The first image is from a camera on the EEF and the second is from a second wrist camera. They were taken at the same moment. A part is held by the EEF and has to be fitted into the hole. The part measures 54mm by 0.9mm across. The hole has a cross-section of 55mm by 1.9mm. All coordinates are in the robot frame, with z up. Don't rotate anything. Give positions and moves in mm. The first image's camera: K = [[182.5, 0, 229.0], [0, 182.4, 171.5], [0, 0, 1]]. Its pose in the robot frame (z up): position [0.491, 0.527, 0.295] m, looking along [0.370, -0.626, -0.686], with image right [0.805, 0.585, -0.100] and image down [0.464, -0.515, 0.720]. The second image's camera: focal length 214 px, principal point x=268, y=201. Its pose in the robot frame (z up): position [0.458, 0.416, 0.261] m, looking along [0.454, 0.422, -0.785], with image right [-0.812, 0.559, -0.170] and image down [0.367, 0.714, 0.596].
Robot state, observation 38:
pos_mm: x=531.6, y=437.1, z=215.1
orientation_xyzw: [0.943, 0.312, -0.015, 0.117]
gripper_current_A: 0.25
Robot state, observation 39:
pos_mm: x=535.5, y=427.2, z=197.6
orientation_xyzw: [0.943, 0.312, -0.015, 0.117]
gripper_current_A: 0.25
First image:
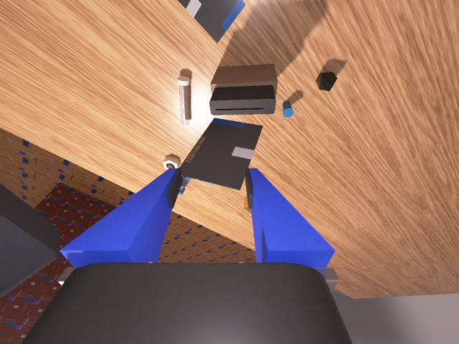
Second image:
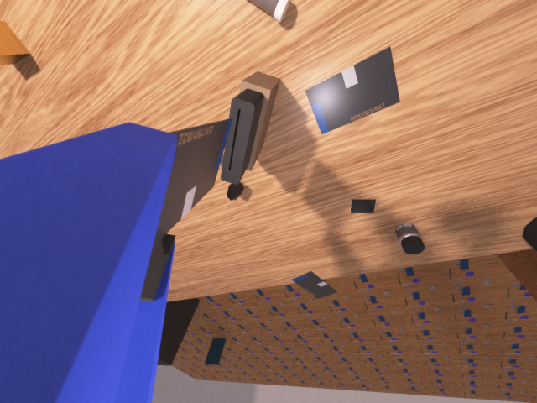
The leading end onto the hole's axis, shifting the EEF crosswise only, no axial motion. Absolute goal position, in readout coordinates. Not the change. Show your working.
Now at x=535.5, y=427.2, z=197.6
Move by x=-1.1, y=1.1, z=0.0
x: 535.5 - 1.1 = 534.4
y: 427.2 + 1.1 = 428.3
z: 197.6 + 0.0 = 197.6
So: x=534.4, y=428.3, z=197.6
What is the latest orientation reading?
[0.943, 0.312, -0.015, 0.117]
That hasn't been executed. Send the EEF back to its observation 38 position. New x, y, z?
x=531.6, y=437.1, z=215.1
